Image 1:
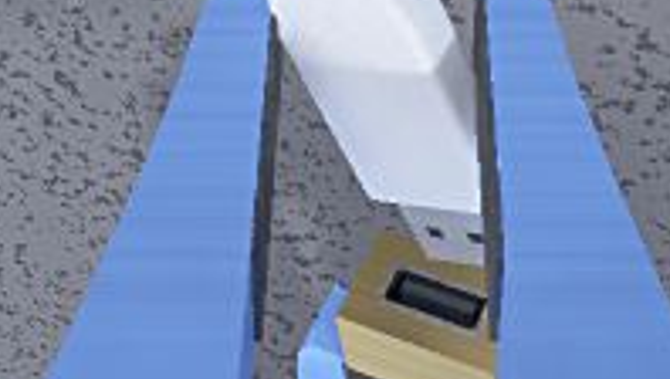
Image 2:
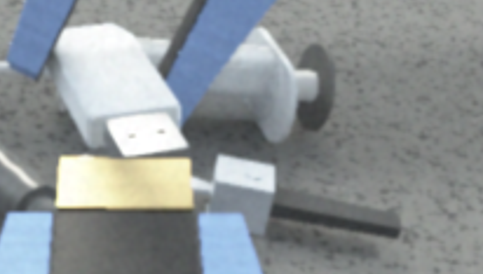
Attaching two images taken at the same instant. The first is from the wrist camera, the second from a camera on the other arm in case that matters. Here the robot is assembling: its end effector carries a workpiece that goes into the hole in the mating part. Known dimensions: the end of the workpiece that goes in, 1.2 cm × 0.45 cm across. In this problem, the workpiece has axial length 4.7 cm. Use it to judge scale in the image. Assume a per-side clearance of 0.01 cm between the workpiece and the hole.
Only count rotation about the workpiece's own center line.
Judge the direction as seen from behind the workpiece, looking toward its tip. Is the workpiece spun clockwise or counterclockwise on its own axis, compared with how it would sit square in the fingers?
Clockwise
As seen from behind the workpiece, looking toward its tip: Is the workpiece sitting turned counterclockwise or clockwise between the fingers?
Clockwise
